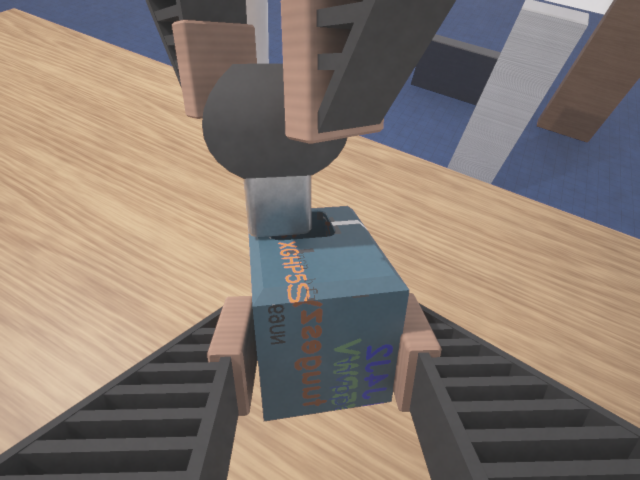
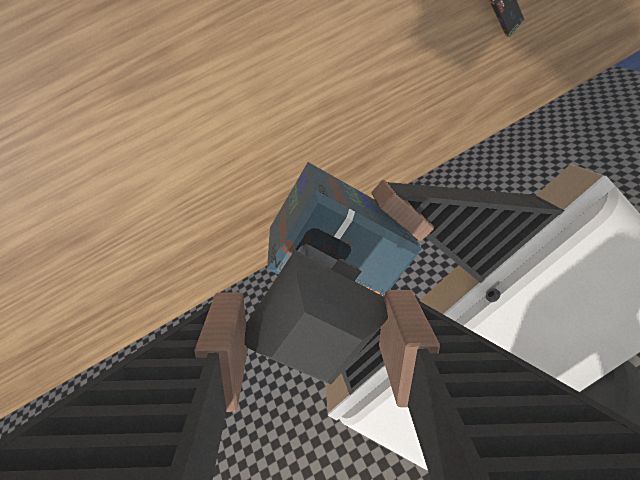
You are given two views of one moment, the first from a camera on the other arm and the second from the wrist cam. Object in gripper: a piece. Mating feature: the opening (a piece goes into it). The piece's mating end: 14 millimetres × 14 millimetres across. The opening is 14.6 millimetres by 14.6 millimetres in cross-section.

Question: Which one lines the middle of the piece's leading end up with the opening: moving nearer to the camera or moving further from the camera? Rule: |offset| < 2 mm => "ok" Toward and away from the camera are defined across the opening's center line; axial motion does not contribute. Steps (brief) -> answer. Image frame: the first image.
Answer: The first image: tip at (278, 223), opening at (299, 224)
The second image: tip at (311, 270), opening at (319, 256)
Let g be the gap along the axis, d the offset away from the first image's camera, and s the offset to the right in the first image
s ≈ -4.9 mm
In the first image it looks 0.1 mm out along the axis: 0.9 g + 0.43 d + 0.01 s = 0.1
In the second image it looks 3.5 mm out along the axis: 0.49 g - 0.63 d - 0.6 s = 3.5
Solving: g = 0.4 mm, d = -0.6 mm
So: ok

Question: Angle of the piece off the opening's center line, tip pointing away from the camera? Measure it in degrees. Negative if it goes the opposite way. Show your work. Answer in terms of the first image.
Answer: If it were straight, the piece would be seen about 65° from end-on
It's seen about 67° from end-on
Its tail end leans 67 - 65 = 2° further from the camera, so its tip points nearer to the camera
So: -2

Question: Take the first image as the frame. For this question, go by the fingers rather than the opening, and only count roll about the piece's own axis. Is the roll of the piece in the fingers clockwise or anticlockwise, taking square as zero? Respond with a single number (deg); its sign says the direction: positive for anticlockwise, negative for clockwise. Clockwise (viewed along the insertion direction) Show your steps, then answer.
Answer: Across its tip, its midline runs from (250, 225) to (307, 221)
Square in the fingers, that would run from (254, 231) to (301, 216)
So it's rolled about 31° clockwise
So: -31

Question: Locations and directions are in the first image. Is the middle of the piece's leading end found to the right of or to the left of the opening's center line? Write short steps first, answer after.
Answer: Tip at (278, 223), opening at (299, 224)
Gap along the axis ≈ 0.4 mm
Pushed straight in, it lands at (278, 225)
Its miss has a component of 21.0 px to the left
Scale that way ≈ 4.28 px/mm
Offset = 21.0 / 4.28 = 4.9 mm
So: Left
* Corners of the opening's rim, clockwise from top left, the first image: (266, 213), (323, 209), (337, 235), (271, 240)
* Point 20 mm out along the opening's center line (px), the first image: (298, 137)
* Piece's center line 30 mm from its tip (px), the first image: (271, 82)
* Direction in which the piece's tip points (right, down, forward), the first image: [0.01, 0.90, 0.45]
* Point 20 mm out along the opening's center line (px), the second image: (327, 296)
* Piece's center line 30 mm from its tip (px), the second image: (316, 338)
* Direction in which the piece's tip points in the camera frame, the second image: [-0.03, -0.44, 0.90]
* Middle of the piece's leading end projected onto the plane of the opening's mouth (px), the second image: (311, 269)
